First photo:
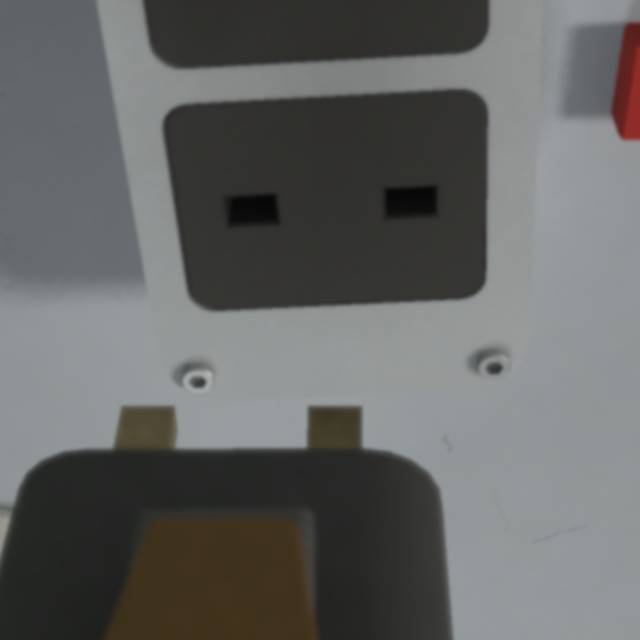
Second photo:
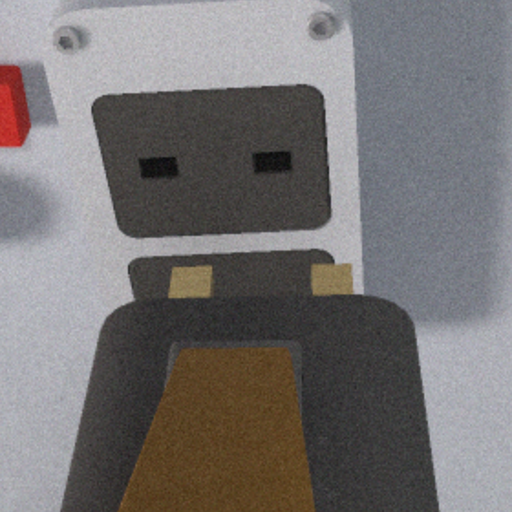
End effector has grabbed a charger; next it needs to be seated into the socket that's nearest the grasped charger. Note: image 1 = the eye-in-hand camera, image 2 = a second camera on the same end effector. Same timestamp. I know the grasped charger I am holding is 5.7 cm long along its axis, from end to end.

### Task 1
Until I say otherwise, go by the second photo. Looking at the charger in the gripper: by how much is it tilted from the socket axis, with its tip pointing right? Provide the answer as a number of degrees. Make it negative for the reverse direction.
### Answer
-0.7
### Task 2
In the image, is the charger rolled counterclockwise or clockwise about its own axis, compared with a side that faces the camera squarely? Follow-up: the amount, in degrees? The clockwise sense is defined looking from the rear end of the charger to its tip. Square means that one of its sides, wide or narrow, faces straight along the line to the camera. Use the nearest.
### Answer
4.1° counterclockwise
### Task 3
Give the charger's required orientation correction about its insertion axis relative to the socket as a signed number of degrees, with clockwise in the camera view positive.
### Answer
-2.7°
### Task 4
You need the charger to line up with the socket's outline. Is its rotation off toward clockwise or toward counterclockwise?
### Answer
It's off toward clockwise.
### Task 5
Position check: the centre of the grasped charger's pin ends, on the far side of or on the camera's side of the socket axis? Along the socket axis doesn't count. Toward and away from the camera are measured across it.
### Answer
camera's side
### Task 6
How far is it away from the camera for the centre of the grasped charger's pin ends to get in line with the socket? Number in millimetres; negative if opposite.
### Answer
6.8
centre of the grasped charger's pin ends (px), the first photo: (242, 415)
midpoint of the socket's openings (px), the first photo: (330, 206)
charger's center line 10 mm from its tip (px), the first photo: (237, 476)
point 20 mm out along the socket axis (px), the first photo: (331, 295)
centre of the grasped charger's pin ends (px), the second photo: (262, 272)
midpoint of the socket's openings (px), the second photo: (216, 165)
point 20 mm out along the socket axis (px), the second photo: (207, 233)
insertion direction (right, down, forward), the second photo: [0.00, -0.59, 0.81]
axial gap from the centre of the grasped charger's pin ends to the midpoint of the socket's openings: 36.2 mm
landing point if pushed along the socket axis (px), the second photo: (270, 141)
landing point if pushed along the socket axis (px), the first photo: (255, 239)
